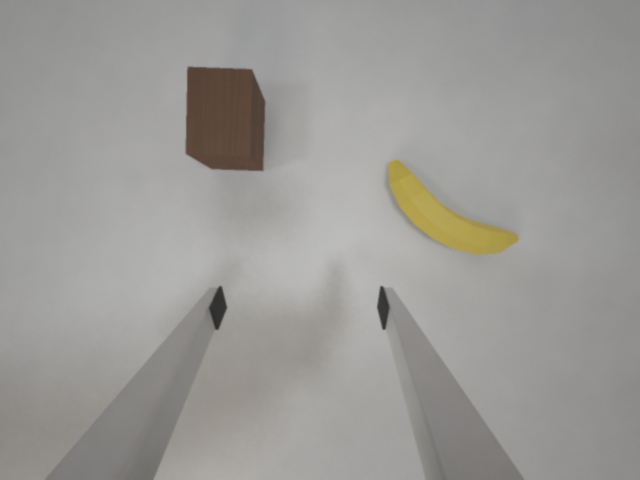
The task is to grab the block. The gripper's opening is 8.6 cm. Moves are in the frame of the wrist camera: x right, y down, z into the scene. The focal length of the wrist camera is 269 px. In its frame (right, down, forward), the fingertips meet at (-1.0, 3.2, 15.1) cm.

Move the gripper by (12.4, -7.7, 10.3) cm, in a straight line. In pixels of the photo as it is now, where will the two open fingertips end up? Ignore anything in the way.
(394, 192) and (485, 191)

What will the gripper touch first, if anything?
The banana
